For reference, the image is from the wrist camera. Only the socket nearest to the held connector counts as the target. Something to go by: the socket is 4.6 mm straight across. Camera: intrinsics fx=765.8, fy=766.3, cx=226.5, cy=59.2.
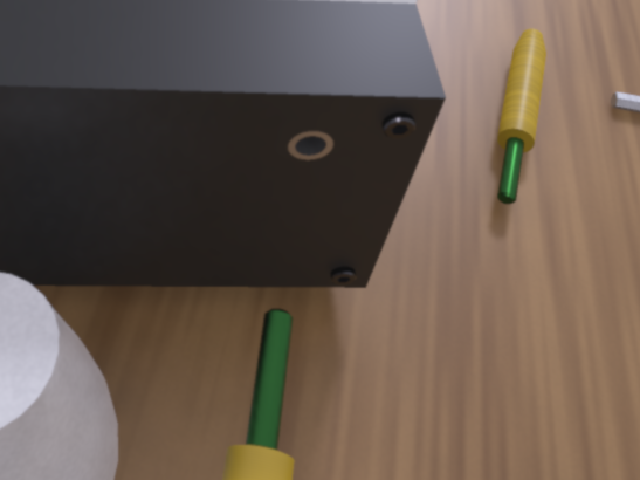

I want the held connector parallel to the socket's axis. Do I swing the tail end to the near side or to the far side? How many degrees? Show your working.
If it were straight, the held connector would be seen about 64° from end-on
It's seen about 68° from end-on
Its tail end leans 68 - 64 = 4° to the far side, so its tip points to the near side
Final answer: Near side, 4°
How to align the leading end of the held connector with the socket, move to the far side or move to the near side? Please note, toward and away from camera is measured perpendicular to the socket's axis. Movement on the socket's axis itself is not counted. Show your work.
Tip at (279, 312), socket at (310, 145)
Gap along the axis ≈ 21.0 mm
Pushed straight in, it lands at (267, 185)
Its miss has a component of 35.2 px to the far side
Scale that way ≈ 3.96 px/mm
Offset = 35.2 / 3.96 = 8.9 mm
Final answer: Near side
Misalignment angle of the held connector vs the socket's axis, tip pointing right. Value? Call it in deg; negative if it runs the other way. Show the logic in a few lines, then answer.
Tip at (279, 312)
10 mm back along its center line: (269, 387)
If it were straight, that would be at (285, 386)
The difference has a component of 16.7 px left
At about 7.81 px/mm, that's 16.7 / 7.81 = 2.1 mm
Its tail end leans asin(2.1 / 10) = 12° that way, so its tip points right
Final answer: 12
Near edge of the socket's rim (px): (309, 135)
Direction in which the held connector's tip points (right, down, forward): [0.17, -0.76, 0.63]
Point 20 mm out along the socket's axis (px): (328, 268)
